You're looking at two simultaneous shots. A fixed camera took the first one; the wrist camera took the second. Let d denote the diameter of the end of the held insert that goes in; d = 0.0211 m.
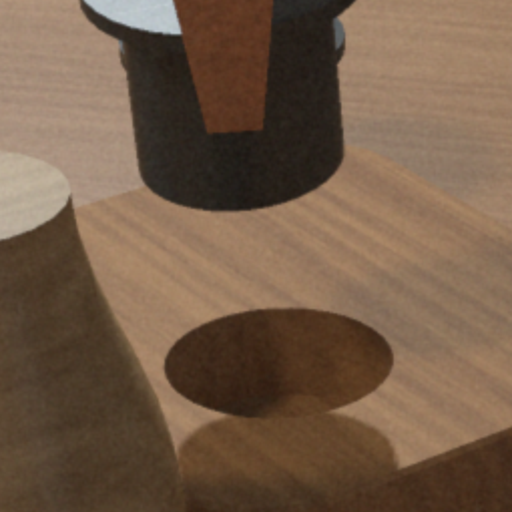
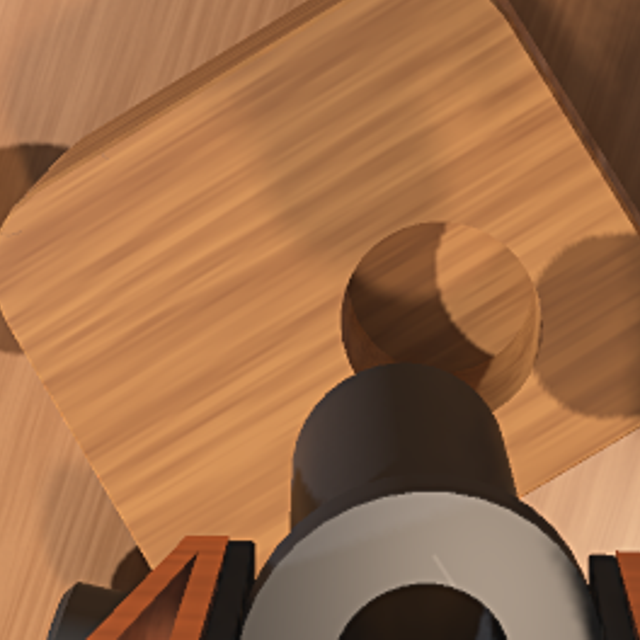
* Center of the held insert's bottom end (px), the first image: (241, 156)
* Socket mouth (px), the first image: (278, 361)
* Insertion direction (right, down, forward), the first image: [0.04, 0.87, 0.48]
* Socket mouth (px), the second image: (441, 323)
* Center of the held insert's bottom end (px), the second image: (399, 467)
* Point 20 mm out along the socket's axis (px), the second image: (443, 429)
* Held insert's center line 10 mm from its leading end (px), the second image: (408, 548)
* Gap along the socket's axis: 21.6 mm
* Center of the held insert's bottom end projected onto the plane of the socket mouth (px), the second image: (404, 346)
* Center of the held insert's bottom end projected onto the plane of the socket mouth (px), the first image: (250, 342)

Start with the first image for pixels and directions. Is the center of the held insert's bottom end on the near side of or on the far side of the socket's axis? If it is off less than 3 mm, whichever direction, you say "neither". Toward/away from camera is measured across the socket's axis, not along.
Far side

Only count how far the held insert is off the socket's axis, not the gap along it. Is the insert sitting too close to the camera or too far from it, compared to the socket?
Too far

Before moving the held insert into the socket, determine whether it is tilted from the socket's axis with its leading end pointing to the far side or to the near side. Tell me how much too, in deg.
6 deg to the far side

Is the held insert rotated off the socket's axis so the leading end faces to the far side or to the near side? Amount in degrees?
6 deg to the far side

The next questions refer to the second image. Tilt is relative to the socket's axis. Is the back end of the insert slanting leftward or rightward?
It slants rightward.

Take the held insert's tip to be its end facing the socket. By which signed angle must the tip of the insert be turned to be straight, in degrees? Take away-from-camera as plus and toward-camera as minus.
+3°
